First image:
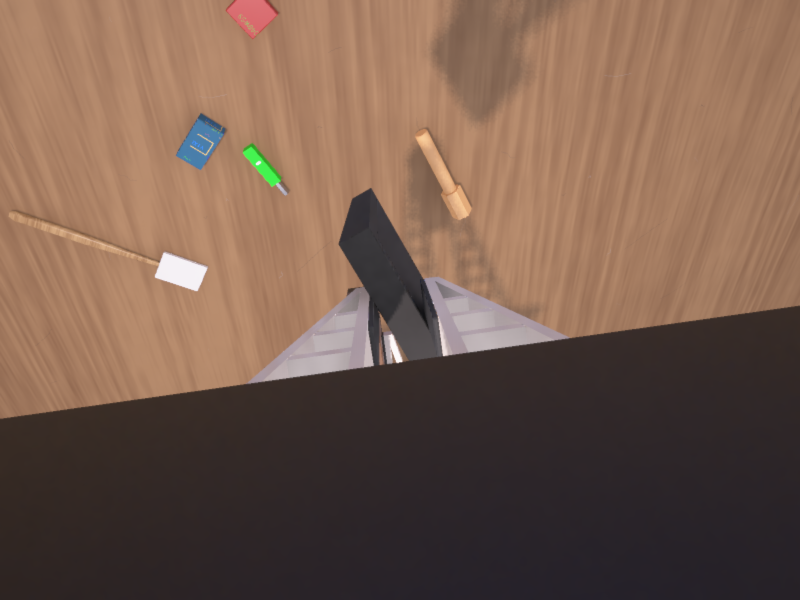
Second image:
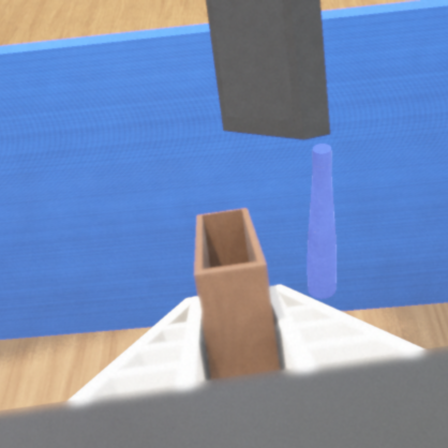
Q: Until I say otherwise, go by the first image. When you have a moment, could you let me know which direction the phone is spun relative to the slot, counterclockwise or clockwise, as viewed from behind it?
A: Counterclockwise
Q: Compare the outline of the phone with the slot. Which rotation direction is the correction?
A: Clockwise
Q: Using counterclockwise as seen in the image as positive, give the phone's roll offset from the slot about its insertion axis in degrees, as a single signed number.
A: 23
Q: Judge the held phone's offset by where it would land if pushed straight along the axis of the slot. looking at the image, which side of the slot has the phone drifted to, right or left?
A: right
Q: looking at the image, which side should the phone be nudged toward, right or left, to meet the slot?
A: left
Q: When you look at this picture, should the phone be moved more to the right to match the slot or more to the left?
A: left
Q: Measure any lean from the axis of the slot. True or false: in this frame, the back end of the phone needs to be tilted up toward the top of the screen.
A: True
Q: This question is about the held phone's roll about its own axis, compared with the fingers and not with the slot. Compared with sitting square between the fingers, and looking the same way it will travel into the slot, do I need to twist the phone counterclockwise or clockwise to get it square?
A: clockwise
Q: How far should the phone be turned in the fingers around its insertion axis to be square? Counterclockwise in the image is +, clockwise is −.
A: -22°
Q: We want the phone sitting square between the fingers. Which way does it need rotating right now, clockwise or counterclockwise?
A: It needs rotating clockwise, by 22°.
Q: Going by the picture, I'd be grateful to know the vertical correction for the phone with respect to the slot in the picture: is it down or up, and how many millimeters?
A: Down, 57 mm
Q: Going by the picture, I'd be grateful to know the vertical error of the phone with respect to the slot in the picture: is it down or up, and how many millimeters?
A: Up, 57 mm
